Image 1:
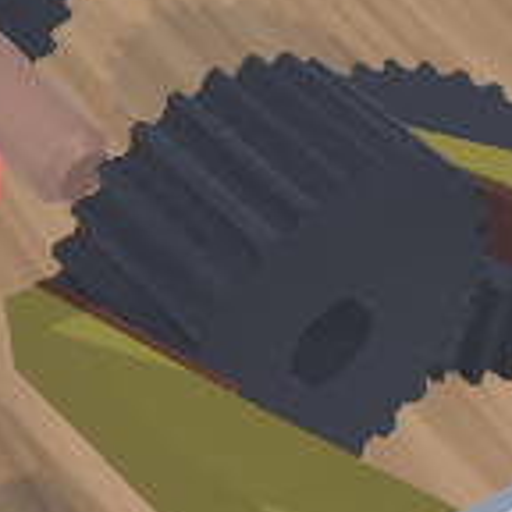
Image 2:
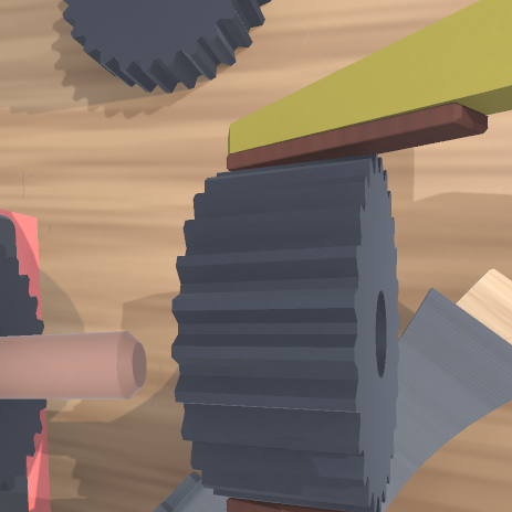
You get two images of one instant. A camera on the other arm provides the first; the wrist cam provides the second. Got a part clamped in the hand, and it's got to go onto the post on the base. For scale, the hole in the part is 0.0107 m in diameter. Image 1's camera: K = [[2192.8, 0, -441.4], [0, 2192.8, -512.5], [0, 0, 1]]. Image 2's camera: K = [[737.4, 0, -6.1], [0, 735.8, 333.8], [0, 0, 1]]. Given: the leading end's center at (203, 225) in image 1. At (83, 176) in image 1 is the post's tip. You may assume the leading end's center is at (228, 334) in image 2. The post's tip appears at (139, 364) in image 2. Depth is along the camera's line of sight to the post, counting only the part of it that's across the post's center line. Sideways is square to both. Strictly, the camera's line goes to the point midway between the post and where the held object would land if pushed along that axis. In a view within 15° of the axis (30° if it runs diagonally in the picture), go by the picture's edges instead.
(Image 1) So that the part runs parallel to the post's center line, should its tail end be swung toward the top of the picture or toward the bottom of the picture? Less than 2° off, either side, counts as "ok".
ok
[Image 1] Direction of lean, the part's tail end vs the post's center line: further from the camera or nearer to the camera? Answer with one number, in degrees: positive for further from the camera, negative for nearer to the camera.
-5
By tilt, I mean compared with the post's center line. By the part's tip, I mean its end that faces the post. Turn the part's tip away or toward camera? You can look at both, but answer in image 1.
toward
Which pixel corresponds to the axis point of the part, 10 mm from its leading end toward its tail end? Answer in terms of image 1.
(272, 288)
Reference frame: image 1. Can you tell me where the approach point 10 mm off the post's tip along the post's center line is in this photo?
(146, 239)
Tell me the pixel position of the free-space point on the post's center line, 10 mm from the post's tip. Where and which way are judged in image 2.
(209, 363)
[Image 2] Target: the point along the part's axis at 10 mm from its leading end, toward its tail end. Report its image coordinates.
(308, 334)
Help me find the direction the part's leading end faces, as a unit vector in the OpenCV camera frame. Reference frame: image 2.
[-0.83, 0.00, 0.56]
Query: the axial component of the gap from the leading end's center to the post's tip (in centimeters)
1.3
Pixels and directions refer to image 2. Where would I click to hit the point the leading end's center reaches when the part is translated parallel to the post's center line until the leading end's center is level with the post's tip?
(130, 338)
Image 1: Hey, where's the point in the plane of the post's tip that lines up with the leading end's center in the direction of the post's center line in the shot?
(115, 140)
